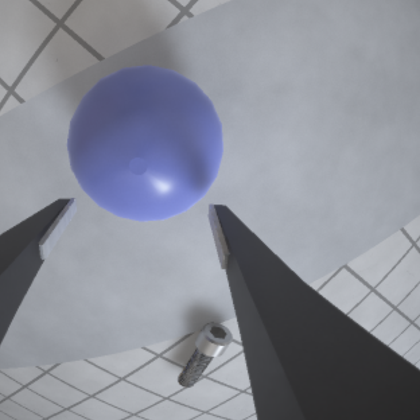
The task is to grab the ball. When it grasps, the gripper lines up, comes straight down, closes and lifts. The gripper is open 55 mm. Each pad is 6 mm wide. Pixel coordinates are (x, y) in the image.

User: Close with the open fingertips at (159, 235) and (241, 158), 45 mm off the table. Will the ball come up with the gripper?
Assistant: No.
